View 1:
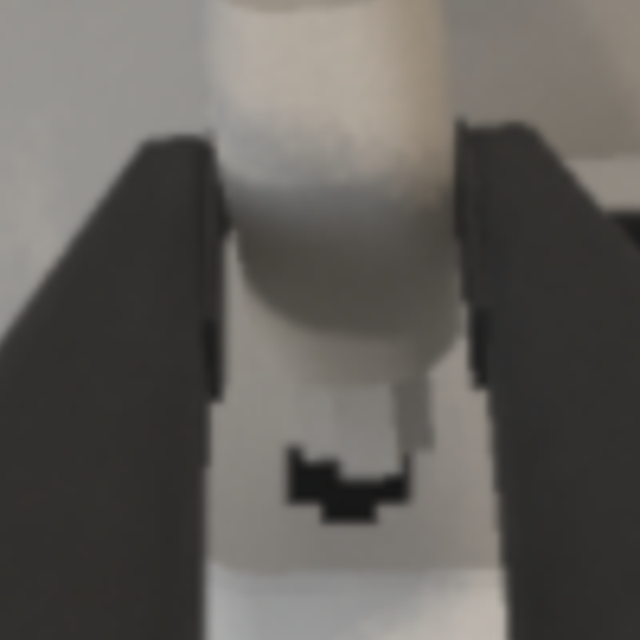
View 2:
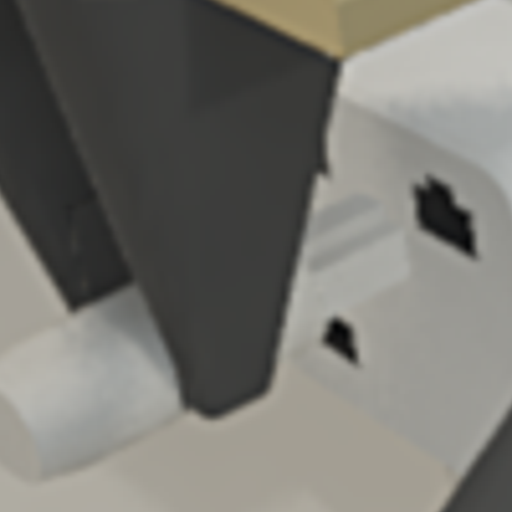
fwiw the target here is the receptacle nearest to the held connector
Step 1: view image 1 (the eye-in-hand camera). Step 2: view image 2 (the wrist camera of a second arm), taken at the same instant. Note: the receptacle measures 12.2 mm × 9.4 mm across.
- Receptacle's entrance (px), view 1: [348, 473]
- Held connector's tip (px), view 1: [369, 426]
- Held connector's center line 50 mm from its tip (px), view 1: [318, 10]
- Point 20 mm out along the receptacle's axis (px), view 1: [340, 341]
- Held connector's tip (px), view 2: [378, 236]
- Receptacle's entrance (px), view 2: [444, 220]
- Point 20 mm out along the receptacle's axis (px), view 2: [315, 286]
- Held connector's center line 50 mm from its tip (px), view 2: [41, 411]
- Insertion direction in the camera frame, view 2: [0.67, -0.39, 0.62]
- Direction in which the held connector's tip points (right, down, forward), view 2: [0.64, -0.39, 0.66]
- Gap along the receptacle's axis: 8.6 mm
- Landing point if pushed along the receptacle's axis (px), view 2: [432, 208]
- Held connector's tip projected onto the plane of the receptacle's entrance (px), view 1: [371, 480]
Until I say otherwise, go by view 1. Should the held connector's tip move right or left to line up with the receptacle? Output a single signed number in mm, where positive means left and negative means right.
2.1
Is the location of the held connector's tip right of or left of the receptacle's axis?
Right
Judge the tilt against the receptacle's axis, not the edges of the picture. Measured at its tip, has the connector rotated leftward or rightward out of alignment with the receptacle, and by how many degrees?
Rightward, 2°
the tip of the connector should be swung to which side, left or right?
left
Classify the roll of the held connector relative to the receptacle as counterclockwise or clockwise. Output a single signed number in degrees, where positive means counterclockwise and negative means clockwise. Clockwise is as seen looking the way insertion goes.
2
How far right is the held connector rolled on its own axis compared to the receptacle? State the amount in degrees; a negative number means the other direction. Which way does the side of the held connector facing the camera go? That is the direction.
2
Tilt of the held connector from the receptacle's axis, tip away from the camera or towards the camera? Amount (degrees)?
Away, 1°
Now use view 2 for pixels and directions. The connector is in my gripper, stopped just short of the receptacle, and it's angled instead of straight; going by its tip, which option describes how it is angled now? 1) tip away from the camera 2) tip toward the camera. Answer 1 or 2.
1
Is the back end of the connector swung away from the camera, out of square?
No
